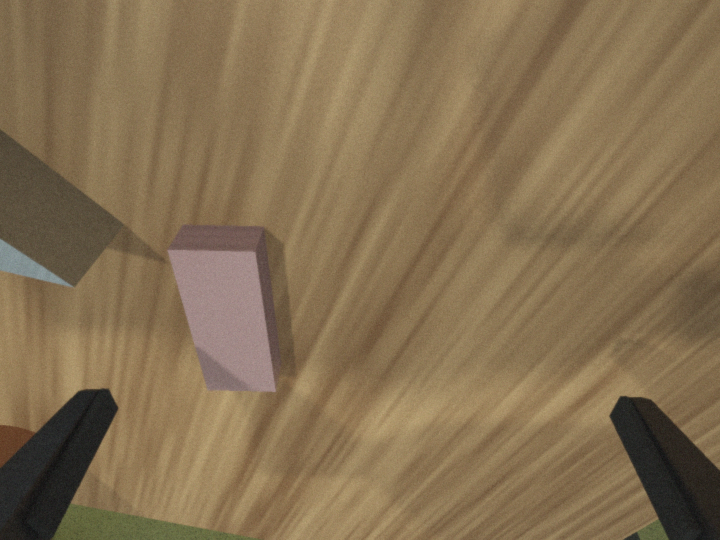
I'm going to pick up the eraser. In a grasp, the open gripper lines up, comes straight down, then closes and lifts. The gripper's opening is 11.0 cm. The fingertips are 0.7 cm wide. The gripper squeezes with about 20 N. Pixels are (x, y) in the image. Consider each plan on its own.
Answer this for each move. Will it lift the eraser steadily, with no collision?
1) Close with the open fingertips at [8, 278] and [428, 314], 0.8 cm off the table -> Yes
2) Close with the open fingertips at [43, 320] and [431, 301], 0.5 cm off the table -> Yes
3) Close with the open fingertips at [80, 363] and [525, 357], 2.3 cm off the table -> No
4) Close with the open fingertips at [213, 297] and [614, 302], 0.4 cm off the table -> No
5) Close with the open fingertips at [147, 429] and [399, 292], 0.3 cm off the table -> No
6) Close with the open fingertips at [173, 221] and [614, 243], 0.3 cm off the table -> No
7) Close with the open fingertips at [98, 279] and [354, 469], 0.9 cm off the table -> No
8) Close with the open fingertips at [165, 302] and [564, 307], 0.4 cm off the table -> Yes
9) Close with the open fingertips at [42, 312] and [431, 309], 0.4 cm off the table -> Yes
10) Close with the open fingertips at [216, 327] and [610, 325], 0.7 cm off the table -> No
